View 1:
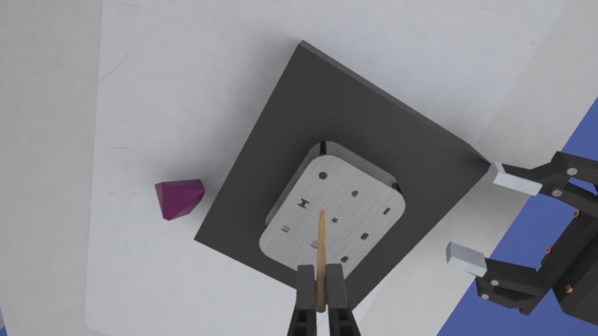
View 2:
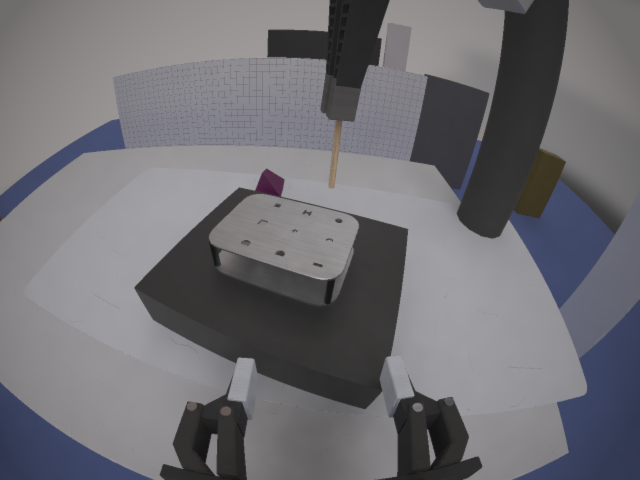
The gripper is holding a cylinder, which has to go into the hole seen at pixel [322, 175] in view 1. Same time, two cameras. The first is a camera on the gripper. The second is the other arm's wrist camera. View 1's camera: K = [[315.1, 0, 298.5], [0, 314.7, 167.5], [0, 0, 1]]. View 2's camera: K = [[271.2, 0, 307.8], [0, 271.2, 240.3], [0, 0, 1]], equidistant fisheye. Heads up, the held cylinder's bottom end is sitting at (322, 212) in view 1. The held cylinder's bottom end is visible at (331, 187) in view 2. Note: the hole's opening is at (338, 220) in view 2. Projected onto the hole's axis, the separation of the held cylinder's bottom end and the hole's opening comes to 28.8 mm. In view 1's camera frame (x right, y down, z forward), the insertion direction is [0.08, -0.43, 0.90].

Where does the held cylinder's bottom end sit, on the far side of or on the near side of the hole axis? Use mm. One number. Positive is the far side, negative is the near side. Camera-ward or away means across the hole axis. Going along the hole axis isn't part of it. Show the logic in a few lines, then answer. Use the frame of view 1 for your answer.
View 1: tip at (322, 212), hole at (322, 175)
View 2: tip at (331, 187), hole at (338, 220)
Let g be the gap along the axis, d the offset away from view 1's camera, and s the offset to the right in view 1
s ≈ 0.3 mm
In view 1 it looks 21.0 mm out along the axis: 0.45 g + 0.89 d = 21.0
In view 2 it looks 21.6 mm out along the axis: 0.82 g - 0.21 d - 0.53 s = 21.6
Solving: g = 28.8 mm, d = 9.0 mm
=> +9.0

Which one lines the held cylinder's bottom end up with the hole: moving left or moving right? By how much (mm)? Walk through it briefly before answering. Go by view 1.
Tip at (322, 212), hole at (322, 175)
Gap along the axis ≈ 28.8 mm
Pushed straight in, it lands at (323, 188)
Its miss has a component of 0.4 px right
Scale that way ≈ 1.55 px/mm
Offset = 0.4 / 1.55 = 0.3 mm
=> Left, 0.3 mm

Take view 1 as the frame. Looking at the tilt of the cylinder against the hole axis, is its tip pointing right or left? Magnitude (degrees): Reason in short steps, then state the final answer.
Tip at (322, 212)
50 mm back along its center line: (321, 277)
If it were straight, that would be at (321, 277)
The difference has a component of 0.0 px right
At about 2.36 px/mm, that's 0.0 / 2.36 = 0.0 mm
Its rear end leans asin(0.0 / 50) = 0° that way
=> 0°

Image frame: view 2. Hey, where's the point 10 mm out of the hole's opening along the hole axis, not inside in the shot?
(340, 209)

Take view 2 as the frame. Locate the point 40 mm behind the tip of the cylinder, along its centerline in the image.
(337, 129)

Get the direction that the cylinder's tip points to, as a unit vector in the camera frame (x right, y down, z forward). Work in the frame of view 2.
[-0.06, 0.76, 0.64]

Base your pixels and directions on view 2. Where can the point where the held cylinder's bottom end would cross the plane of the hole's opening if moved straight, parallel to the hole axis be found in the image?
(327, 221)

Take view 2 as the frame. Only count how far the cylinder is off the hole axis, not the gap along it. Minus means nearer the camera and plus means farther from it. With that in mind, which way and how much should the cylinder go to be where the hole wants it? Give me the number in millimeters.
+3.3 mm
